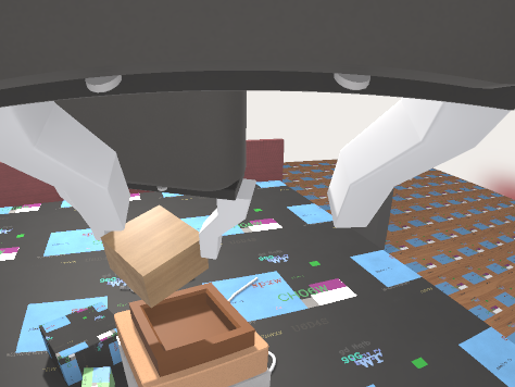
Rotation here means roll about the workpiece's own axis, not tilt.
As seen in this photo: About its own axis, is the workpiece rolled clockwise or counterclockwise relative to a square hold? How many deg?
Clockwise, 32°
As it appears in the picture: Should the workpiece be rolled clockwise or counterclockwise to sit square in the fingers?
Counterclockwise
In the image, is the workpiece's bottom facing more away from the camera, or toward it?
Away
